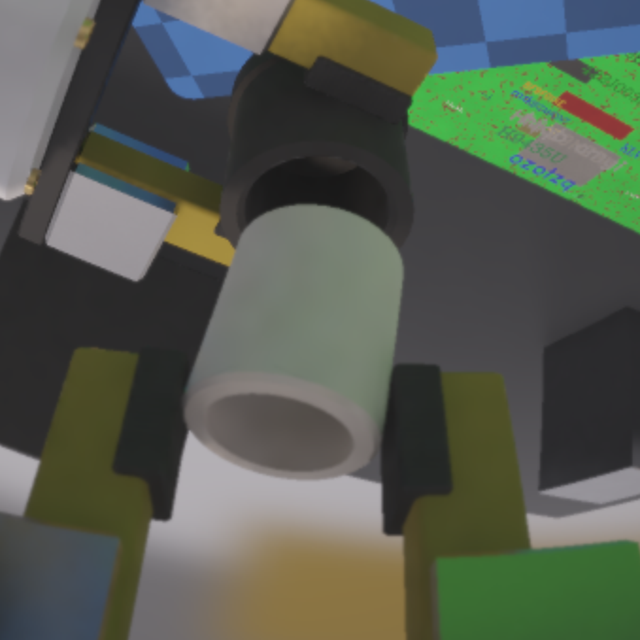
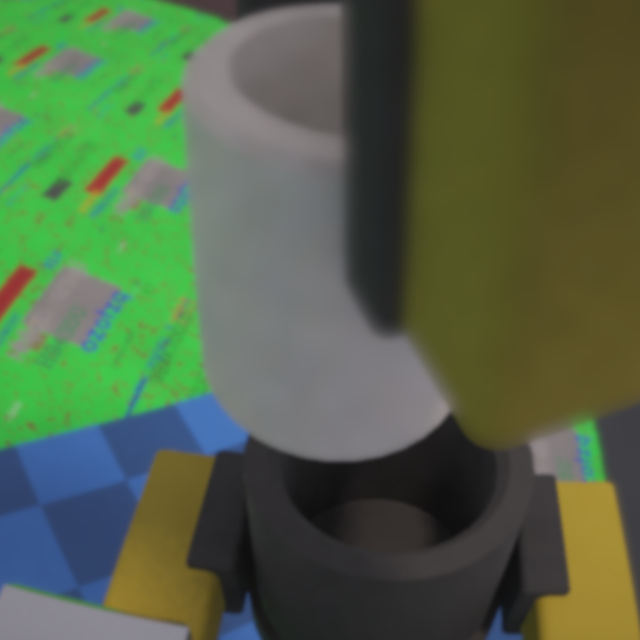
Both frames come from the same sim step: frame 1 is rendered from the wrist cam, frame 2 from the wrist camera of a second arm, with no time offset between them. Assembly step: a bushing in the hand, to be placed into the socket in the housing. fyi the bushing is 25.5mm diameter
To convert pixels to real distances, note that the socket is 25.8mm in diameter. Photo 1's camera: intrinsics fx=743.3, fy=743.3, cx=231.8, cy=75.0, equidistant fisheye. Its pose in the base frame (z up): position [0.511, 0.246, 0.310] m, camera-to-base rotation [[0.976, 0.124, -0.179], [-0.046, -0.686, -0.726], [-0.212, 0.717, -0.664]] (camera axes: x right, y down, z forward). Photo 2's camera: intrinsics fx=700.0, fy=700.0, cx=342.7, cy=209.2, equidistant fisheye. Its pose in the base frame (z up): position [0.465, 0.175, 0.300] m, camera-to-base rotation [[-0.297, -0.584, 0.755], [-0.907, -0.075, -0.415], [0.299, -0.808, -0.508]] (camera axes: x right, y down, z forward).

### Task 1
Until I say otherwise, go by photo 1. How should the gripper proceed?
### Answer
Swing the bushing's rear end 9° right, pivoting on its leading end. Shift the bushing 7.2 mm away from the camera. Then guide it straight in.
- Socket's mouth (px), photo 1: (316, 218)
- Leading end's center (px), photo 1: (318, 267)
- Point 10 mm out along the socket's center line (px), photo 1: (316, 259)
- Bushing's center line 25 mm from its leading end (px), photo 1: (285, 405)
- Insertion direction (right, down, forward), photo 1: [0.10, -0.53, 0.84]
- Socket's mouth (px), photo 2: (390, 454)
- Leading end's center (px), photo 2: (334, 348)
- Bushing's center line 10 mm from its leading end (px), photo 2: (342, 273)
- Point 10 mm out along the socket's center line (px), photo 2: (397, 395)
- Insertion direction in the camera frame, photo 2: [-0.03, 0.87, 0.50]
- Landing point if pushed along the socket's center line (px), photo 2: (331, 468)
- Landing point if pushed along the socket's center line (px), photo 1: (320, 187)
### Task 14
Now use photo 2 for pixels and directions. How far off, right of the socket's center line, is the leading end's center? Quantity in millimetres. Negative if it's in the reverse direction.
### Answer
-6.7
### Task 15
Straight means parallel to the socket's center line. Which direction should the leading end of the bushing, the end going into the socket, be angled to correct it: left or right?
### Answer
right
